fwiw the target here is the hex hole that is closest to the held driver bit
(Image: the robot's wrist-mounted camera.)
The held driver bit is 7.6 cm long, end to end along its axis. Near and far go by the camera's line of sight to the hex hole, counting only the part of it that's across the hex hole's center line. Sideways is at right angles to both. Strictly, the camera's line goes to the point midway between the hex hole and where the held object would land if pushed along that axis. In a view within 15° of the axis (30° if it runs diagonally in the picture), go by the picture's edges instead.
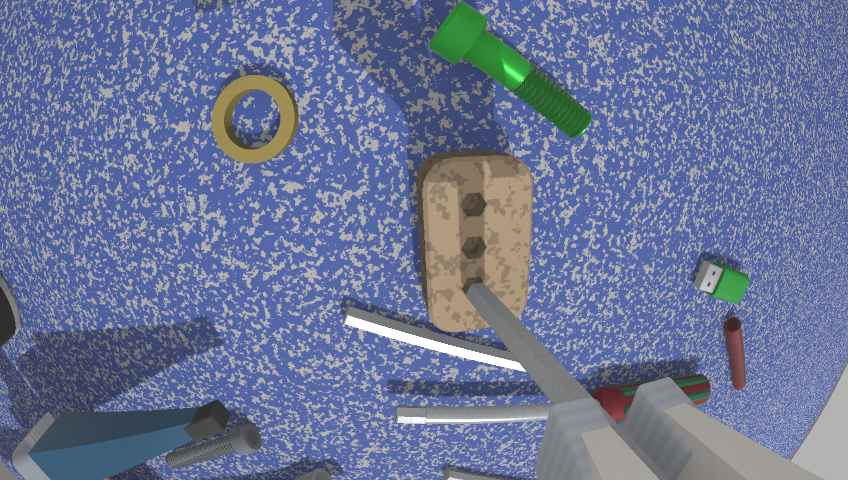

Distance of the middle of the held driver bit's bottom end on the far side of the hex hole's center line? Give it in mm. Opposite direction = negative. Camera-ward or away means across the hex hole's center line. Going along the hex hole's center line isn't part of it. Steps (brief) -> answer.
Tip at (476, 292), hex hole at (474, 288)
Gap along the axis ≈ 2.5 mm
Pushed straight in, it lands at (474, 288)
Its miss has a component of 0.1 px toward the camera
Scale that way ≈ 3.14 px/mm
Offset = 0.1 / 3.14 = 0.0 mm
Answer: 0.0

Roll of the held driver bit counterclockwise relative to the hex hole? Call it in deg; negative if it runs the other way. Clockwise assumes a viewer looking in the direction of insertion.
-1

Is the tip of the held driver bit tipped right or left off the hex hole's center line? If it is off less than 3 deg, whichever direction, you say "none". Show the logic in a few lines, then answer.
Tip at (476, 292)
30 mm back along its center line: (531, 355)
If it were straight, that would be at (514, 358)
The difference has a component of 16.8 px right
At about 5.0 px/mm, that's 16.8 / 5.0 = 3.4 mm
Its tail end leans asin(3.4 / 30) = 7° that way, so its tip points left
Answer: Left
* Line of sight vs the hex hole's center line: 31 deg
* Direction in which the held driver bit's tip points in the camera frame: [-0.26, -0.31, 0.91]
